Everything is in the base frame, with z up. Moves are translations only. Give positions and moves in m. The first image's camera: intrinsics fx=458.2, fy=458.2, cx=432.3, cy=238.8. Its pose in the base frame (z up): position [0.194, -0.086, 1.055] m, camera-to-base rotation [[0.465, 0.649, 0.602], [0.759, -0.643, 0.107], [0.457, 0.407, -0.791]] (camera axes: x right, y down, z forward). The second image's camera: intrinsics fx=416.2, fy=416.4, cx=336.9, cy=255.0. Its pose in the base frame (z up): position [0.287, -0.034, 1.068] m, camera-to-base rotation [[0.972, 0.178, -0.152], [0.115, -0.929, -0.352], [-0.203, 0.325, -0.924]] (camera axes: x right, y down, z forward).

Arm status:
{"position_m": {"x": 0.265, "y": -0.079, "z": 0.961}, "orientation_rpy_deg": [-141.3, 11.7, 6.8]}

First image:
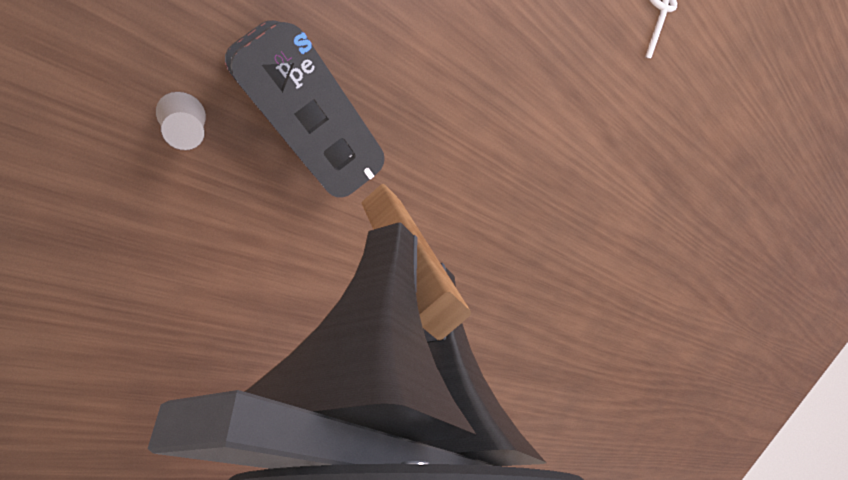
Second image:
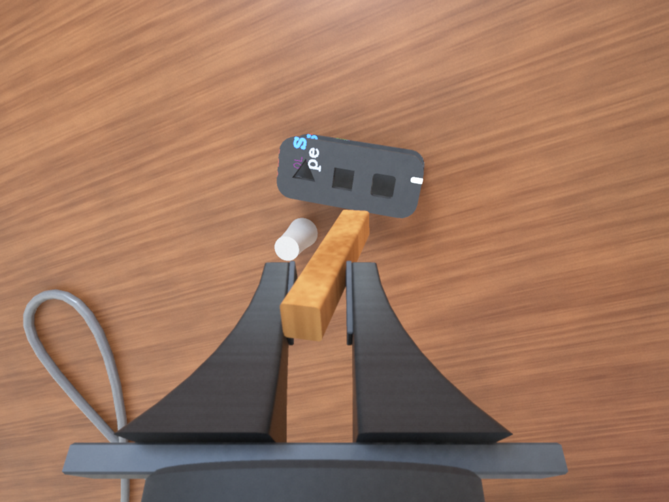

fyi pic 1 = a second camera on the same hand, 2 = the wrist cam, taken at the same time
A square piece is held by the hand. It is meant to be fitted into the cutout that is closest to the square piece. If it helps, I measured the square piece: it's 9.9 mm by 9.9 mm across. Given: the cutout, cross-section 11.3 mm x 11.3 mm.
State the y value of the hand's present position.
-0.079
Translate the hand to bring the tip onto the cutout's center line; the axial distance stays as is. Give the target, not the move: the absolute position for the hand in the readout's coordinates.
{"x": 0.268, "y": -0.076, "z": 0.961}
